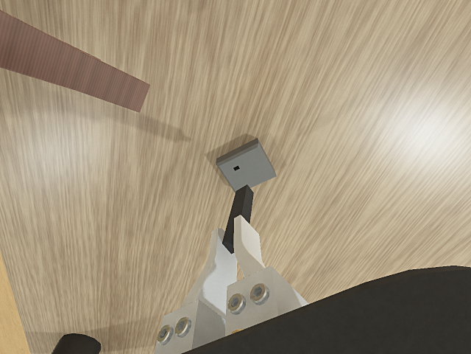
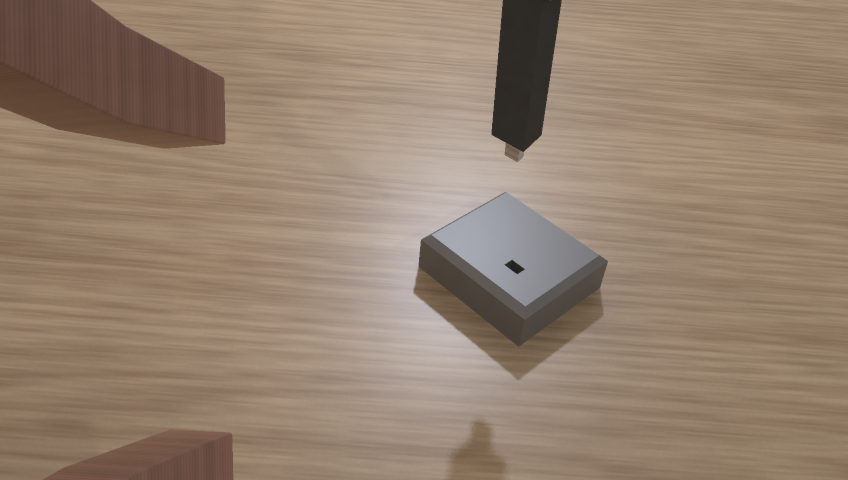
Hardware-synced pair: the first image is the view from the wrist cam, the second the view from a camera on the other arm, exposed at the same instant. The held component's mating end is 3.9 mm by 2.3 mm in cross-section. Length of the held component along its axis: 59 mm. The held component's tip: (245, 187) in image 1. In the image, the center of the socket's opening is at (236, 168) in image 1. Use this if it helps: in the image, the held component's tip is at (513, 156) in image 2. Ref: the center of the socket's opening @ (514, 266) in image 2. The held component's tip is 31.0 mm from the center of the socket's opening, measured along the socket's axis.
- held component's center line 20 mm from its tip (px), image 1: (242, 202)
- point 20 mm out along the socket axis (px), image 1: (236, 181)
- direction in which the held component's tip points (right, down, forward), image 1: [0.14, -0.42, 0.90]
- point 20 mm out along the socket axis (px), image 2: (526, 207)
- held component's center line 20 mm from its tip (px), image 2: (521, 90)
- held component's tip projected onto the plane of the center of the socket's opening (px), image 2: (496, 251)
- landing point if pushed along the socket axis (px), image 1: (244, 165)

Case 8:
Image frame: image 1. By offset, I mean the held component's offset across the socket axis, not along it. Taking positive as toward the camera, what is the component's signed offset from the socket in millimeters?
+2.6 mm

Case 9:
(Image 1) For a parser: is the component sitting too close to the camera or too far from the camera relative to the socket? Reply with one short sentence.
It is too close to the camera.

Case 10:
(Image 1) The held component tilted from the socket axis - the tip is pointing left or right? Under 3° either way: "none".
right

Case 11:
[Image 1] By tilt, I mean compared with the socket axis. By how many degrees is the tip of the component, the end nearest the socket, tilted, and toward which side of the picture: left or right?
7° to the right

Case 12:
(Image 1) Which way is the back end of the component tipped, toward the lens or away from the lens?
Toward the lens

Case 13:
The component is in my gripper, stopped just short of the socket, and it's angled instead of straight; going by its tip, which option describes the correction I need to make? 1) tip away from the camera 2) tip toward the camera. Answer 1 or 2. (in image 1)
2
